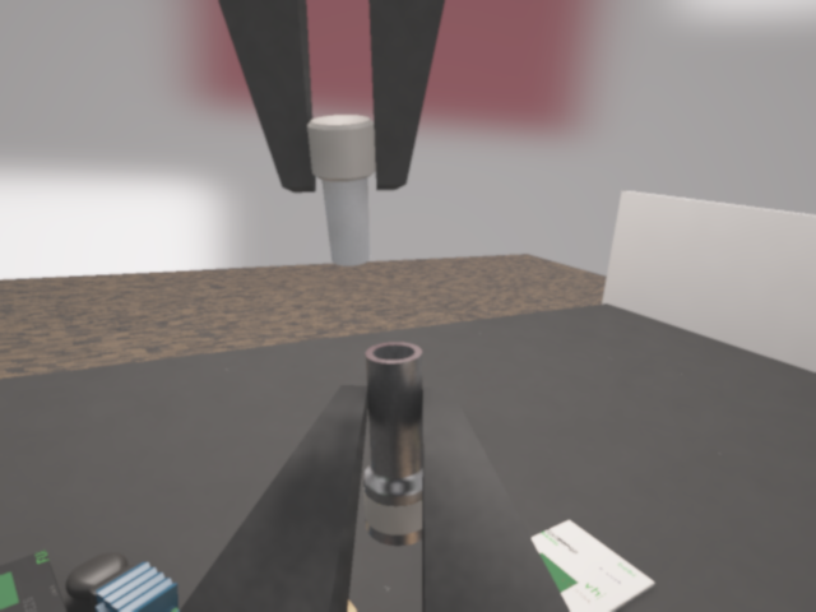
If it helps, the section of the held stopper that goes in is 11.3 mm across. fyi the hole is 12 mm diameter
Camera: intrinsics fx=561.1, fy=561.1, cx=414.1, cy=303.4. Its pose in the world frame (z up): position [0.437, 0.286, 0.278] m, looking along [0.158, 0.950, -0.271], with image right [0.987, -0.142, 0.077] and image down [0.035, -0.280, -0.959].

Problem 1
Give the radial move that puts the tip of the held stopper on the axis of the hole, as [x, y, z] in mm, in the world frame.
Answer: [10.5, -1.2, 1.1]
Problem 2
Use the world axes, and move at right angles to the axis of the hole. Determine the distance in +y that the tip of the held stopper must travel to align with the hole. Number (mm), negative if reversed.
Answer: -1
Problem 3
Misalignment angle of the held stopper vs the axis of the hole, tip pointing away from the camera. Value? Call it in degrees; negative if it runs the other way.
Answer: +10.4
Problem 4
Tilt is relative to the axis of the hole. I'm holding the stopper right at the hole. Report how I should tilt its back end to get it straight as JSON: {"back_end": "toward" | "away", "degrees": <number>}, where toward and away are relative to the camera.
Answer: {"back_end": "away", "degrees": 10.4}
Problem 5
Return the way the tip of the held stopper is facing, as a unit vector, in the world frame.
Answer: [0.12, 0.18, -0.98]
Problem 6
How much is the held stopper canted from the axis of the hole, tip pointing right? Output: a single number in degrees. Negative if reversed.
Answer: +0.7
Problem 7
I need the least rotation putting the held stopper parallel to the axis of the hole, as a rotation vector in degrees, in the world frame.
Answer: [-10, 1, -1]
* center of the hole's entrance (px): (393, 352)
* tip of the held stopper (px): (350, 258)
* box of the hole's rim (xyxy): [372, 344, 415, 360]
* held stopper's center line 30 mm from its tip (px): (342, 144)
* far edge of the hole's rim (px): (392, 344)
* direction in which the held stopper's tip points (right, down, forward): [0.02, 0.89, 0.46]
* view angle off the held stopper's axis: 67.8 degrees
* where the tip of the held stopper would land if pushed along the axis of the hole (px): (356, 353)
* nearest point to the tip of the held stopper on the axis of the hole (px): (390, 257)
